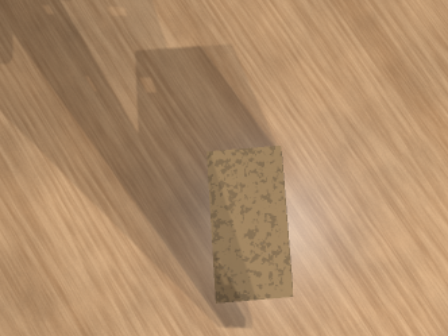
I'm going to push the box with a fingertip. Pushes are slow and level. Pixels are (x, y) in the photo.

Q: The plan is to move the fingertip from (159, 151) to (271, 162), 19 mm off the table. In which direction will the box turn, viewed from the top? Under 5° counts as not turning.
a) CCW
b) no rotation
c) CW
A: c

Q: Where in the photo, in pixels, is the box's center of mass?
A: (252, 223)

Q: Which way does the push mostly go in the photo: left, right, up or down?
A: right
